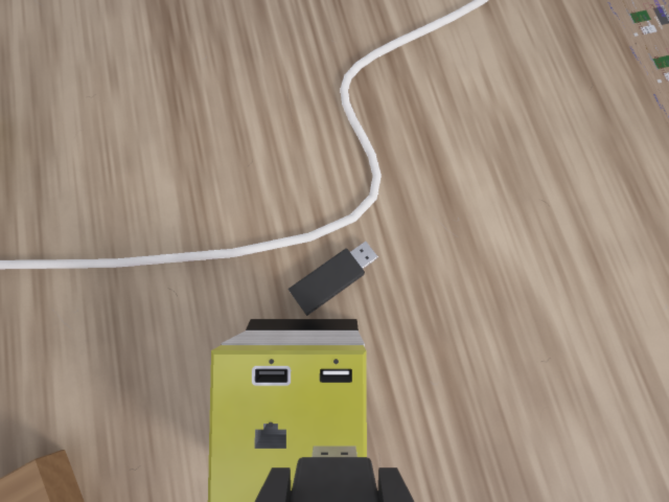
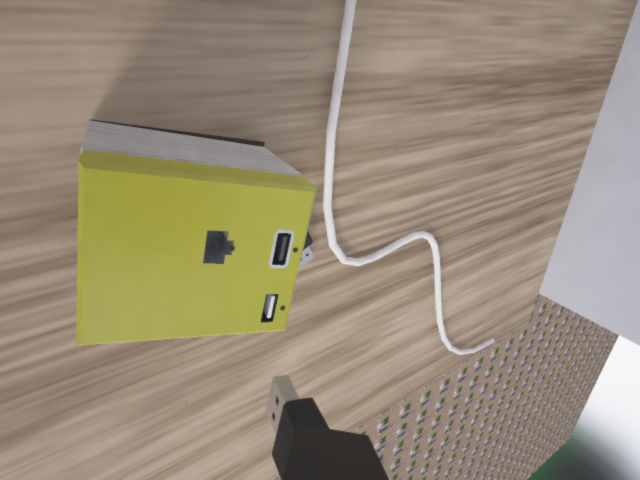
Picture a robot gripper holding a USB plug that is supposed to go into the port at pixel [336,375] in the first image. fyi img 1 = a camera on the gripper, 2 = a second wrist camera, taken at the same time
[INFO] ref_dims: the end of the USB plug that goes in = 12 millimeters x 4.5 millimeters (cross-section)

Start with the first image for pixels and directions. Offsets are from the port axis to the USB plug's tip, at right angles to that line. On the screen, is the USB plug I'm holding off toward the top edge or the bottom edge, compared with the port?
bottom
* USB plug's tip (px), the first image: [334, 453]
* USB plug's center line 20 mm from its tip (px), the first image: [334, 488]
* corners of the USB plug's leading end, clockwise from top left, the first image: [313, 445], [355, 445], [356, 462], [312, 462]
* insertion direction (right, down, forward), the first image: [0.00, 0.08, 1.00]
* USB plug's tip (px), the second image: [276, 392]
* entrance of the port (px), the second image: [269, 308]
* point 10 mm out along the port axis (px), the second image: [278, 323]
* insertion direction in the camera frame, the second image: [-0.41, -0.40, 0.82]
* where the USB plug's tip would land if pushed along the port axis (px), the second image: [238, 308]
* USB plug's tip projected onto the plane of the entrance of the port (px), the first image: [334, 408]
